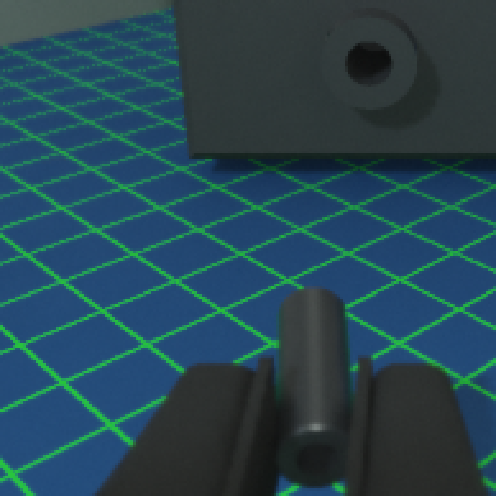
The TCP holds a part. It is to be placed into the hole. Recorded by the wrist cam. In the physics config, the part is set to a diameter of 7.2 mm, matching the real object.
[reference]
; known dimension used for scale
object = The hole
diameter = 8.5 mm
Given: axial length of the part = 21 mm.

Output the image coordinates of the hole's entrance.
(368, 64)

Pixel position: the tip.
(312, 315)

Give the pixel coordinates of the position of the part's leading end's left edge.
(278, 312)

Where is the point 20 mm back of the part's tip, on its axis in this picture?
(316, 450)

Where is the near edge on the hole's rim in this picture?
(373, 42)

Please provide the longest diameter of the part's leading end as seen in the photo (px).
69 px

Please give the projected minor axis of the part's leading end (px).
56 px

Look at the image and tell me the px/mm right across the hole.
5.5

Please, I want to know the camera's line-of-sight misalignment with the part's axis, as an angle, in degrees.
35.5 degrees

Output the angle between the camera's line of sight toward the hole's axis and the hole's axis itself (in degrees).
17.7 degrees

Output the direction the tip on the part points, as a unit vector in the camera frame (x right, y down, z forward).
[-0.12, -0.45, 0.89]

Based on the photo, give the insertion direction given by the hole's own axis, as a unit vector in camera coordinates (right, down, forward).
[0.00, -0.39, 0.92]

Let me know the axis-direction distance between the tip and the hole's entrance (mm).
81.4 mm

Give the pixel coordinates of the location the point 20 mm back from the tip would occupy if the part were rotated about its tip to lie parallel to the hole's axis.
(287, 439)

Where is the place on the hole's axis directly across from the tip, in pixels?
(327, 298)

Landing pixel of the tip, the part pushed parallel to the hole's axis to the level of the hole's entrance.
(359, 75)

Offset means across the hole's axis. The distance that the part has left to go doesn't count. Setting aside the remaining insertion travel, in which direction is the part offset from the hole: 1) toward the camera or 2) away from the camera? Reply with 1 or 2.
2

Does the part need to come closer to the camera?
Yes.

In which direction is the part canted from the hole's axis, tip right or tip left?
Left

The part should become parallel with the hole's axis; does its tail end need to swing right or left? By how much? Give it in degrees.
Left, 7.6 degrees

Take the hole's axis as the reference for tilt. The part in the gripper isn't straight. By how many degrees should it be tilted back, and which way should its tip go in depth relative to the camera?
2.2°, tip away from the camera

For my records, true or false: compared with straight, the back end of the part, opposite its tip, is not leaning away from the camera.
False
